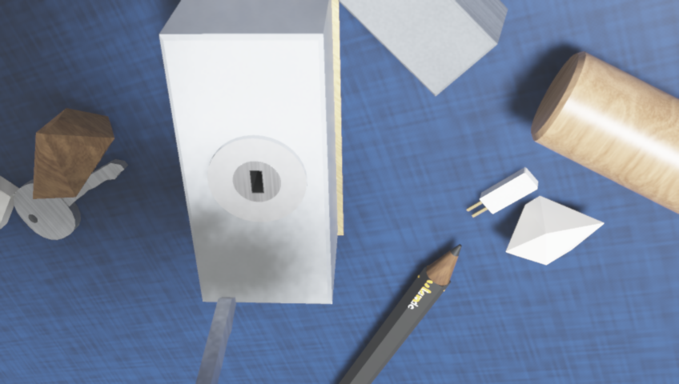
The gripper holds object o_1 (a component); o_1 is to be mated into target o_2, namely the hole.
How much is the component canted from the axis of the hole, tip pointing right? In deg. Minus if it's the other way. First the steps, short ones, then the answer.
Tip at [229, 300]
20 mm back along its center line: [210, 374]
If it were straight, that would be at [210, 374]
The difference has a component of 0.0 px right
At about 5.49 px/mm, that's 0.0 / 5.49 = 0.0 mm
Its rear end leans asin(0.0 / 20) = 0° that way
Answer: 0
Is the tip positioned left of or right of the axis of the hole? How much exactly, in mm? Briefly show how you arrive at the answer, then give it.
Tip at [229, 300], hole at [256, 181]
Gap along the axis ≈ 43.0 mm
Pushed straight in, it lands at [257, 185]
Its miss has a component of 1.7 px right
Scale that way ≈ 3.96 px/mm
Offset = 1.7 / 3.96 = 0.4 mm
Answer: 0.4 mm right
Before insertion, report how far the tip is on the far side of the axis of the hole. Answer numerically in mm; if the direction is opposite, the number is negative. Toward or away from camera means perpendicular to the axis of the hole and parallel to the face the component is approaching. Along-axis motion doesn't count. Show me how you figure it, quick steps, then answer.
Tip at [229, 300], hole at [256, 181]
Gap along the axis ≈ 43.0 mm
Pushed straight in, it lands at [257, 185]
Its miss has a component of 3.6 px away from the camera
Scale that way ≈ 3.25 px/mm
Offset = 3.6 / 3.25 = 1.1 mm
Answer: 1.1
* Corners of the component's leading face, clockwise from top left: [222, 296], [235, 297], [236, 304], [222, 303]
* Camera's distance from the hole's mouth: 18.8 cm
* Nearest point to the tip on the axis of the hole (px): [228, 296]
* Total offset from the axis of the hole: 1.2 mm
